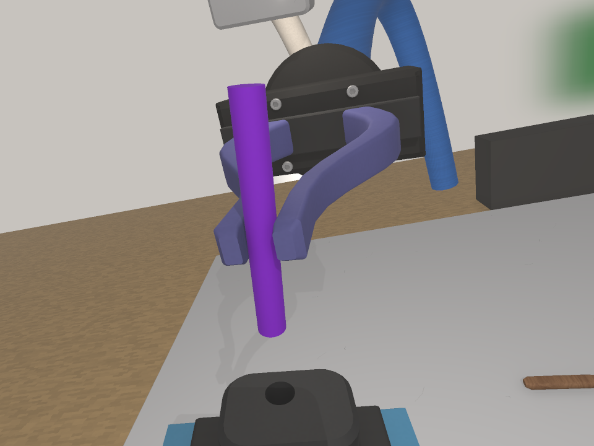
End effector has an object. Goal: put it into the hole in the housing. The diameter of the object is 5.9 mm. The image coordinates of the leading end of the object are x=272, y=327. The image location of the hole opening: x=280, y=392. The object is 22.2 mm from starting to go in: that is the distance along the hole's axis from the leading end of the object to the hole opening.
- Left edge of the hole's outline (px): x=264, y=394
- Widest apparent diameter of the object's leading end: 28 px
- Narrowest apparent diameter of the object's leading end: 19 px
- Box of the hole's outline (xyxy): [264, 381, 295, 405]
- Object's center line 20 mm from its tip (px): x=262, y=242
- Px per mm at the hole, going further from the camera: 3.3
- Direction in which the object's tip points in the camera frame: [0.06, 0.90, 0.42]
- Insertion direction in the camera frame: [0.03, 0.93, 0.36]
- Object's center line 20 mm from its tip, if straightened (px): x=266, y=239
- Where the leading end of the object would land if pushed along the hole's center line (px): x=277, y=408
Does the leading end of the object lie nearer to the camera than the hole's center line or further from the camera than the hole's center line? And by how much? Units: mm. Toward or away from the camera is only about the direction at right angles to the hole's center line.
4.5 mm nearer
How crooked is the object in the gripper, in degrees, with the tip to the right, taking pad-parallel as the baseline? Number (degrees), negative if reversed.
-7
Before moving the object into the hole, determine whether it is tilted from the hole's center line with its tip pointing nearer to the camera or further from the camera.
Further
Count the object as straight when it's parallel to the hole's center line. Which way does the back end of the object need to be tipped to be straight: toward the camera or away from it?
The back end needs to be tipped away from the camera.
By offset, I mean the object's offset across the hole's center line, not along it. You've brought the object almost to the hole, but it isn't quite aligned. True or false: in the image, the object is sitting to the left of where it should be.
True
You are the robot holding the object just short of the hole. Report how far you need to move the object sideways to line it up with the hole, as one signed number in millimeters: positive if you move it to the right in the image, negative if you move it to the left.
+0.9 mm
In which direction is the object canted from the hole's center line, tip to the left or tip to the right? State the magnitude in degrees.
2 degrees right
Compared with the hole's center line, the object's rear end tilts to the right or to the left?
Left
